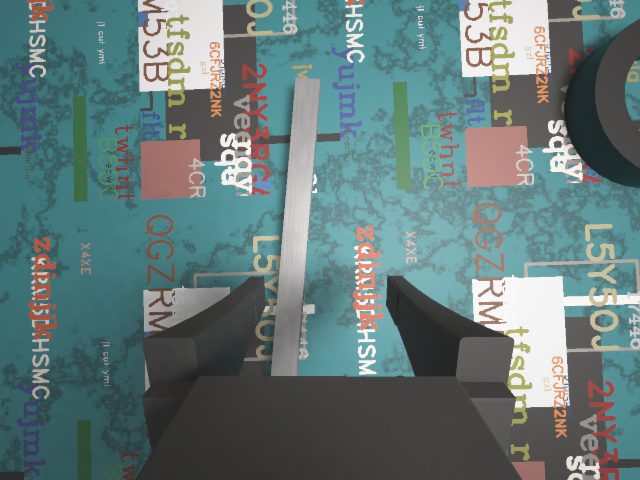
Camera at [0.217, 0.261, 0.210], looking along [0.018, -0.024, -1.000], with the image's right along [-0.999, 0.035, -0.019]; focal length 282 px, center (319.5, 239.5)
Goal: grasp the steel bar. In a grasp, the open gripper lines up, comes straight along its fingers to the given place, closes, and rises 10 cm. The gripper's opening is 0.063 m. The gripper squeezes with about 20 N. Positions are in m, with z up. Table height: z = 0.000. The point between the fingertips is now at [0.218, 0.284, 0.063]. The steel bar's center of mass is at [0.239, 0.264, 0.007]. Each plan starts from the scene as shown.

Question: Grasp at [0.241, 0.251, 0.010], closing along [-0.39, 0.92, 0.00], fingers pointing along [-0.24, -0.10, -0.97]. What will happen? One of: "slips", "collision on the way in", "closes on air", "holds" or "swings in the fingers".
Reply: collision on the way in

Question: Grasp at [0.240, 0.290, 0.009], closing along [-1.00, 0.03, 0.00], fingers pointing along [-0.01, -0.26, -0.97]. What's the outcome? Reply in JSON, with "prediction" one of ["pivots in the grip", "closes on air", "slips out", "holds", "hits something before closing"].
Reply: {"prediction": "holds"}

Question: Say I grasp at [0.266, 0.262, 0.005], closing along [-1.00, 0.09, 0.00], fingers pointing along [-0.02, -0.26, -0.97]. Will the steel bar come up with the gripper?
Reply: No

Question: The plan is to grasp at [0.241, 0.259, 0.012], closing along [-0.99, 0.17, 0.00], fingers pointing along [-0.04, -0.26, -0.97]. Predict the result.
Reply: It's held firmly, and lifts cleanly.

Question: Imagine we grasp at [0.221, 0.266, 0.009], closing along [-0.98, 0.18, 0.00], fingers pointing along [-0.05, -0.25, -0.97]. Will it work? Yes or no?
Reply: Yes

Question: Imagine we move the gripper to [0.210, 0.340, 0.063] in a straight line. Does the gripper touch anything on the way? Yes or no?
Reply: No

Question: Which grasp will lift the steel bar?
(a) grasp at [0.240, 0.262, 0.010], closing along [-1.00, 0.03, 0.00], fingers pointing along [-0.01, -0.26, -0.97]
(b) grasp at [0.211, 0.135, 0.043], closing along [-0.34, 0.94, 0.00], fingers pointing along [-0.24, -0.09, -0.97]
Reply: (a)

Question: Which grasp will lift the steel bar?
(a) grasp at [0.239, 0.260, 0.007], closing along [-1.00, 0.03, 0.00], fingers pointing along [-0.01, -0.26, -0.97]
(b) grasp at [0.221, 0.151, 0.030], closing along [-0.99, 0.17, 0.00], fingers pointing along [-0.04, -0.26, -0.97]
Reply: (a)

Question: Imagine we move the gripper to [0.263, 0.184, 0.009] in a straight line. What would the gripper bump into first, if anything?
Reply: The steel bar
